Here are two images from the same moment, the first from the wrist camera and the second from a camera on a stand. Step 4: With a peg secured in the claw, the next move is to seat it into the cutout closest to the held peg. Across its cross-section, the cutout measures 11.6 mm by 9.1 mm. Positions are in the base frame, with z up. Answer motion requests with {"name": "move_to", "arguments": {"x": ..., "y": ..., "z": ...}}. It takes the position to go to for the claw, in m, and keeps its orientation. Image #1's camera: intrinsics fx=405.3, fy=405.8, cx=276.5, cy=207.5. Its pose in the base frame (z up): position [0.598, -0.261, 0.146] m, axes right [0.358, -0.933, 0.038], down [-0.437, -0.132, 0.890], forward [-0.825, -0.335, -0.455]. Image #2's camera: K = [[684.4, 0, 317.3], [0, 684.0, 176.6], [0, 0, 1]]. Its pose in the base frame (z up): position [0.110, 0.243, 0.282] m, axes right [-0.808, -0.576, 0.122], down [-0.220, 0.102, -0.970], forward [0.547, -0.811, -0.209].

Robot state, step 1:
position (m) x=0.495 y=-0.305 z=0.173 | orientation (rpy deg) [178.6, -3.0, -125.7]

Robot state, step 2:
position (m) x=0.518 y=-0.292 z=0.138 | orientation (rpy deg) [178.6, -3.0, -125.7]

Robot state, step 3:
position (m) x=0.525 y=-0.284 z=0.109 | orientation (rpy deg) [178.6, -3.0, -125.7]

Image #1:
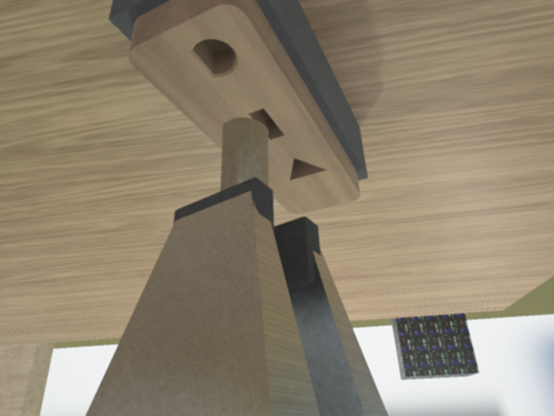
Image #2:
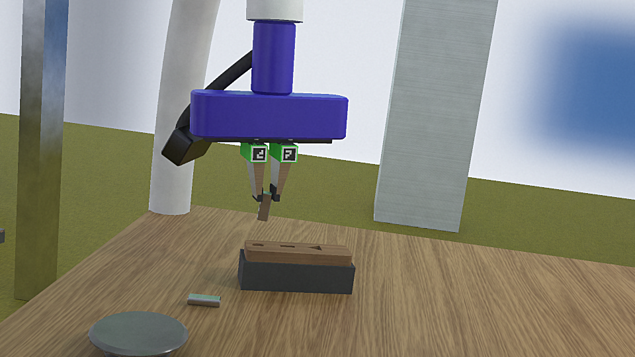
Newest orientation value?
[178.6, -3.0, -125.7]

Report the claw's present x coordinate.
0.525 m

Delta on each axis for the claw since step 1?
x=0.030 y=0.021 z=-0.064

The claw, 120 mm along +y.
{"name": "move_to", "arguments": {"x": 0.525, "y": -0.164, "z": 0.109}}
